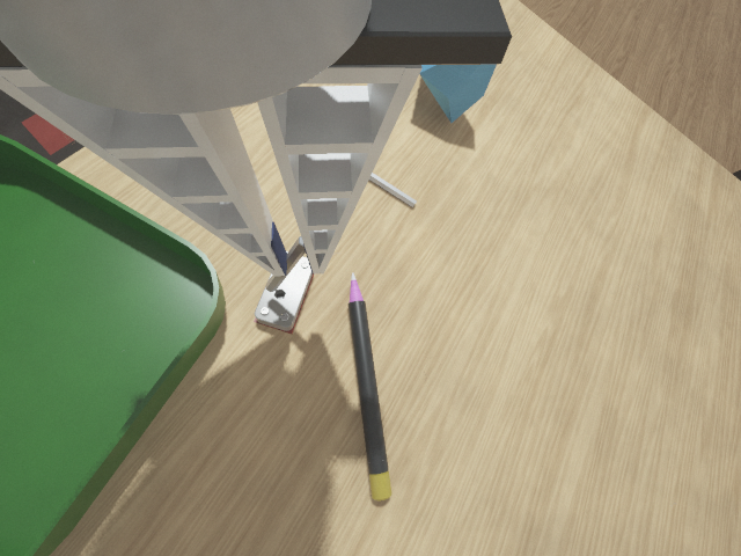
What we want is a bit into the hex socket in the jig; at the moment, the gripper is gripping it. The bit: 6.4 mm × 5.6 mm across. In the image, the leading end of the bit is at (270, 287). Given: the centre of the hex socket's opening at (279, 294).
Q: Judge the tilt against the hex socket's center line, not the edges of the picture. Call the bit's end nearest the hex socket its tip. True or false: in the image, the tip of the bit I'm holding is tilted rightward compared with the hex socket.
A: False
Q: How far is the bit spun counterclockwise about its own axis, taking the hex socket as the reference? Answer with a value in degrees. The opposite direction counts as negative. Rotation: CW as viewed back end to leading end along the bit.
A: 19
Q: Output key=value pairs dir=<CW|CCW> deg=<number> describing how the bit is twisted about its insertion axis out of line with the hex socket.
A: dir=CCW deg=19
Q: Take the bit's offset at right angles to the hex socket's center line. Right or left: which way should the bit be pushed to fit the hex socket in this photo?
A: It should be pushed to the right.
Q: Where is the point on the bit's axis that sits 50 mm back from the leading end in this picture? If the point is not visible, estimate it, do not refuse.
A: (301, 246)
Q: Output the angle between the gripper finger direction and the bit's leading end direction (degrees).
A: 28 degrees
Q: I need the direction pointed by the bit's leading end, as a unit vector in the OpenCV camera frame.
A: [-0.51, 0.39, 0.77]
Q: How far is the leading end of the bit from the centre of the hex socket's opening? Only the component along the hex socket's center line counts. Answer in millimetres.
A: 13 mm
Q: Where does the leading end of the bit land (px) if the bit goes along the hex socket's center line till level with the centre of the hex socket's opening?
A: (272, 294)
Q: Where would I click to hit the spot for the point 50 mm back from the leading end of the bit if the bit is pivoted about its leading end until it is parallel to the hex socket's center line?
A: (260, 249)
